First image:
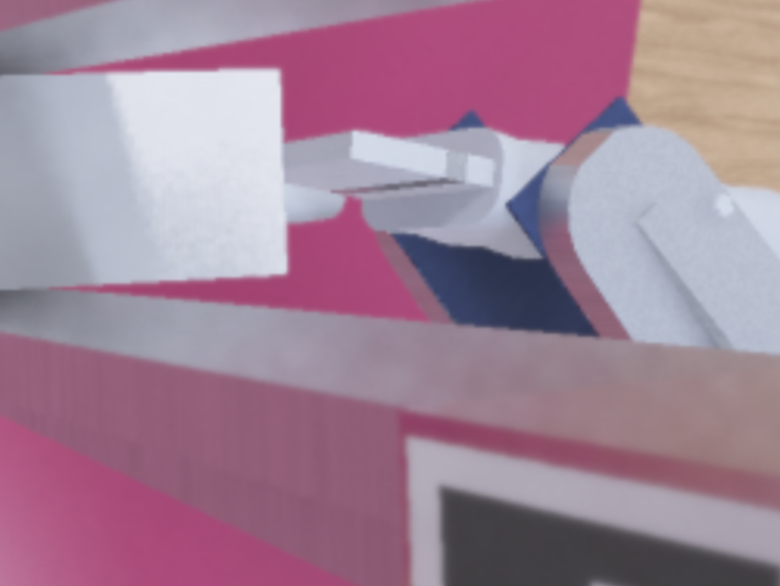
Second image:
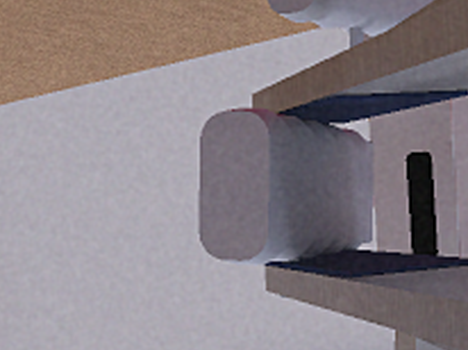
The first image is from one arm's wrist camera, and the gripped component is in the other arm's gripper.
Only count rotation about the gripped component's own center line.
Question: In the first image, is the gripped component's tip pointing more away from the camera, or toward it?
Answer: Toward

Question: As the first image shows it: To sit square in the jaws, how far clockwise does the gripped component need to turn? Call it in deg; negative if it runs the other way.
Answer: 4

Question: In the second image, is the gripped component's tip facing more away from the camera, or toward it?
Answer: Away

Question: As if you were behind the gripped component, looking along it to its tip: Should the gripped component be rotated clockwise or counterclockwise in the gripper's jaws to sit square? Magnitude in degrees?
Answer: Counterclockwise, 4°

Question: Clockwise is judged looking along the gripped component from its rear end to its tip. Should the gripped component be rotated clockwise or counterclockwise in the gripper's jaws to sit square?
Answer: Counterclockwise
